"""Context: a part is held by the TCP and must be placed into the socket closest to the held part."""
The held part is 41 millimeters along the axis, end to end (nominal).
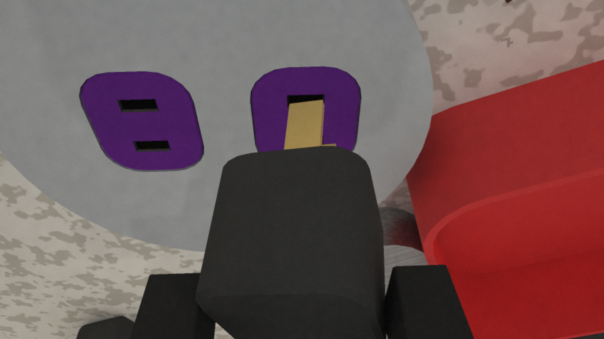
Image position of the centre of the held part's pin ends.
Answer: [314, 125]
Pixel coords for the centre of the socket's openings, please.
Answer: [305, 122]
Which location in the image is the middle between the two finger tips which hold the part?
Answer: [299, 292]
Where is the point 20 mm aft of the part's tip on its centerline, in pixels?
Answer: [307, 212]
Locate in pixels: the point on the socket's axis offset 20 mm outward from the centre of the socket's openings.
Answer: [309, 186]
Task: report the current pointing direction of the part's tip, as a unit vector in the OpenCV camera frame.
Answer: [0.07, -0.81, 0.59]
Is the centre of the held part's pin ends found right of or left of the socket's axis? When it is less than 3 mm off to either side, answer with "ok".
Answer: ok
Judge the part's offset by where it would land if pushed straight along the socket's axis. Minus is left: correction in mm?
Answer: -1.8 mm
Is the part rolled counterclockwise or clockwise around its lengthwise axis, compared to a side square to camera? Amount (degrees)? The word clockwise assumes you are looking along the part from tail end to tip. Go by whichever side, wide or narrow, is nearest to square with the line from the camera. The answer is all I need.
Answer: counterclockwise, 16°
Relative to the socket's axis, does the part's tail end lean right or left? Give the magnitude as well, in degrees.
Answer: left, 6°
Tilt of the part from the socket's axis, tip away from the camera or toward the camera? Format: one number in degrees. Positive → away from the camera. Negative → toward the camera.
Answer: -6
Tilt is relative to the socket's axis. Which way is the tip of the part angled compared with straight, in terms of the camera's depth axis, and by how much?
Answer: Toward the camera, 6°
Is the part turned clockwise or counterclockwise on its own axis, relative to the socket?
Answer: counterclockwise
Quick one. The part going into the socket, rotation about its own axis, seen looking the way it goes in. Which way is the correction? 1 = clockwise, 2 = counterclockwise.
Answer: 1
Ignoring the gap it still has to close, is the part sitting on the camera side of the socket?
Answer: Yes
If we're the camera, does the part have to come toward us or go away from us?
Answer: away from us
